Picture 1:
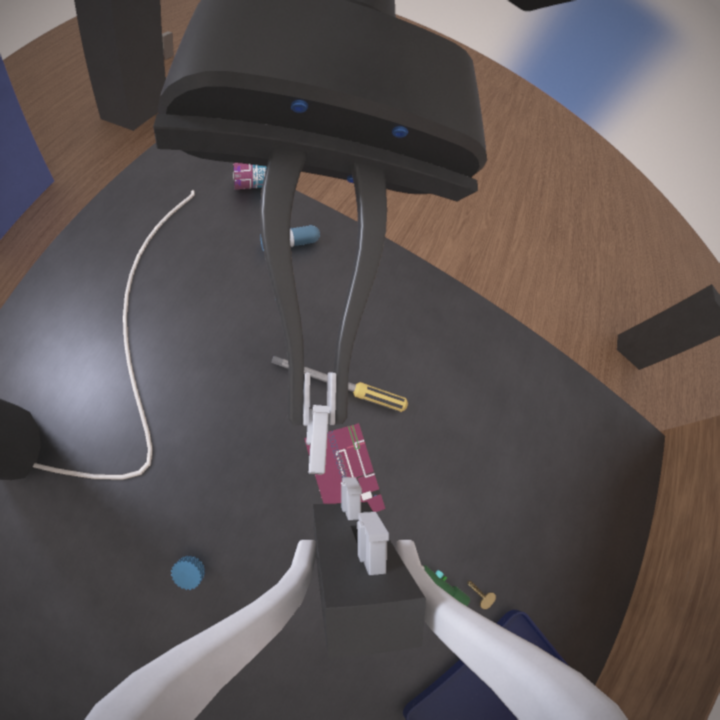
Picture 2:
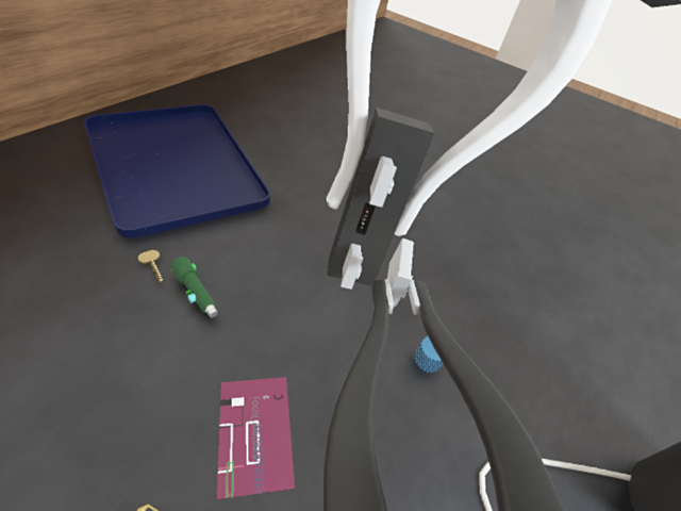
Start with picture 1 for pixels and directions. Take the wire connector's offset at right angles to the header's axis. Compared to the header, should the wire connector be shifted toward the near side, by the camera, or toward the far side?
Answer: Toward the far side, 1.6 mm.

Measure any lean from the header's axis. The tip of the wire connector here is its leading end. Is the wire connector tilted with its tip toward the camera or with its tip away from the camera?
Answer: It's tilted 15.9° with its tip toward the camera.

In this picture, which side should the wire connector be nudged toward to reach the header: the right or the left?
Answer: It should be nudged toward the right.

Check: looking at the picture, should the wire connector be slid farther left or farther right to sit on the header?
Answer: Farther right

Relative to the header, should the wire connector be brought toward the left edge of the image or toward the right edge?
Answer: It should be brought toward the right edge.

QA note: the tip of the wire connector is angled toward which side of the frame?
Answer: Left

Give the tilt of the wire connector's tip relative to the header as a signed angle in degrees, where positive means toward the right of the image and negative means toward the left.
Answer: -4.0°

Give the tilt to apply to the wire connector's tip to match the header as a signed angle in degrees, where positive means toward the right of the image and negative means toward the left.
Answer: +4.0°
